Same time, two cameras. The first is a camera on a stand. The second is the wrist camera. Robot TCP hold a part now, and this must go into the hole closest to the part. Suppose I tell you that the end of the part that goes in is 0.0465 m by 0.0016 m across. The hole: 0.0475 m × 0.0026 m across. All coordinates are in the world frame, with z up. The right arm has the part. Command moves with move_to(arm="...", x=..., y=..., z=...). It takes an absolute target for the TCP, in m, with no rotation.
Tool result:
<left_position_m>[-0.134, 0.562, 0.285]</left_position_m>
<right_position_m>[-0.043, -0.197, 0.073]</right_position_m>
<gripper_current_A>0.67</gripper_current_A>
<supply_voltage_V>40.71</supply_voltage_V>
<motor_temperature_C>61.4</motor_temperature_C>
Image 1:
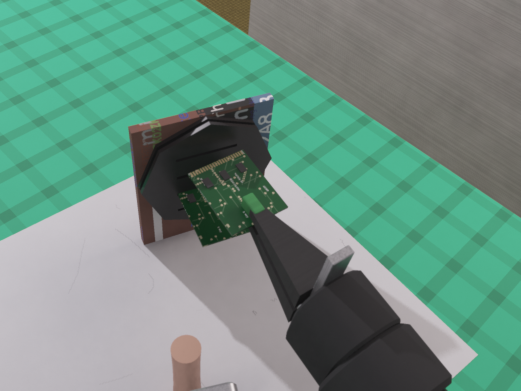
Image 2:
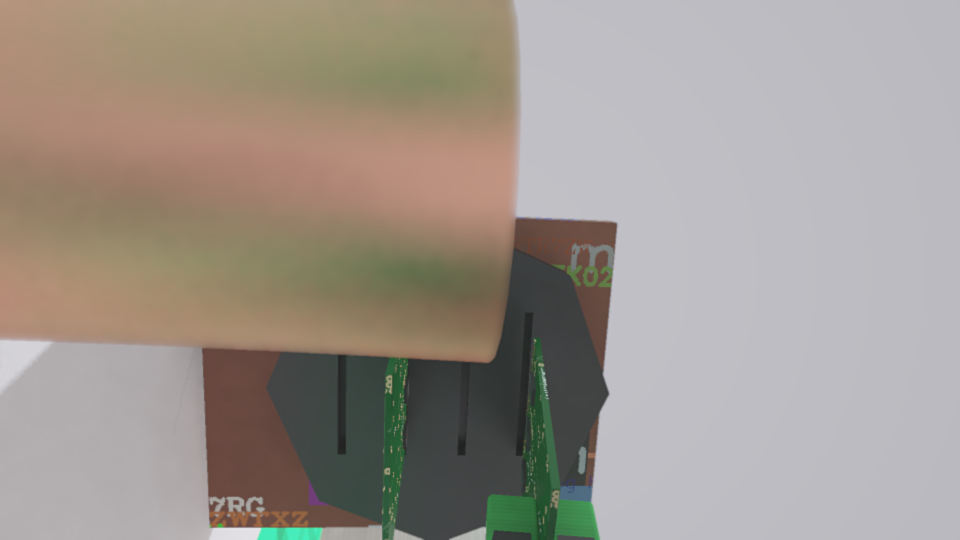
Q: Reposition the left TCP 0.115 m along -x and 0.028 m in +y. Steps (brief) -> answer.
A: Now at [-0.134, 0.562, 0.285]
Move by [-0.115, 0.028, 0.000]
x: -0.134 - 0.115 = -0.249
y: 0.562 + 0.028 = 0.590
z: 0.285 + 0.000 = 0.285
=> move_to(arm="left", x=-0.249, y=0.590, z=0.285)
